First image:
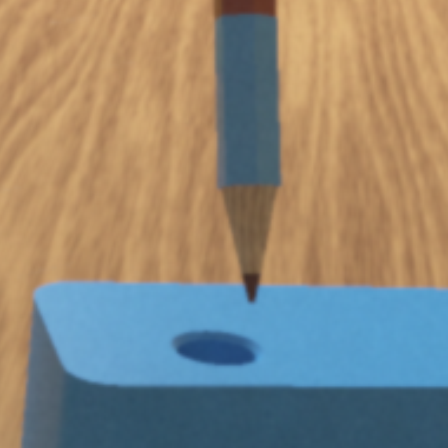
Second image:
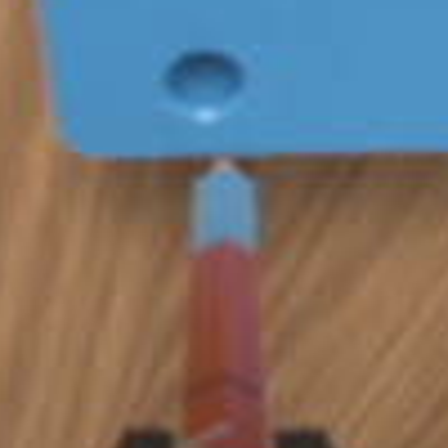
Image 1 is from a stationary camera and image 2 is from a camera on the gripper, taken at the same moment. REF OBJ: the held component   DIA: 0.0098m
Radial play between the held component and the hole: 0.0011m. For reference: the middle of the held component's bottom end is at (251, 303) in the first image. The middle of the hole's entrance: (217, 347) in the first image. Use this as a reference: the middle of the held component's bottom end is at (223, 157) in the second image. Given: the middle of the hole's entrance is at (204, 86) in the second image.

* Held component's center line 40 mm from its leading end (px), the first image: (246, 33)
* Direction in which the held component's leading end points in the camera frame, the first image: [0.03, 1.00, -0.09]
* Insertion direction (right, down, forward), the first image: [-0.12, 0.95, 0.29]
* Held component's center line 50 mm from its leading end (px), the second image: (223, 297)
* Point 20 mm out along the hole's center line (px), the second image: (207, 176)
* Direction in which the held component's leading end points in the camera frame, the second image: [0.00, -0.51, 0.86]
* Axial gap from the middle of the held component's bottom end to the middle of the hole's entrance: 10 mm
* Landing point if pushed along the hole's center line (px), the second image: (222, 115)
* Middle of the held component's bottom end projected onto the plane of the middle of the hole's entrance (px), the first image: (244, 363)
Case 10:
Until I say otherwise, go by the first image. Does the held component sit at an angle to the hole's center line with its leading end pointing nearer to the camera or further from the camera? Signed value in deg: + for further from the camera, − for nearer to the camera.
-22
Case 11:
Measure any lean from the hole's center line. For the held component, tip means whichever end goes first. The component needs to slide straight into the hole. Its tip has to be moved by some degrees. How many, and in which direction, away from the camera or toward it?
22 degrees, away from the camera.
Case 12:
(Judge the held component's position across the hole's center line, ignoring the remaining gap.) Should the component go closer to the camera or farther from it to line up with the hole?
Farther
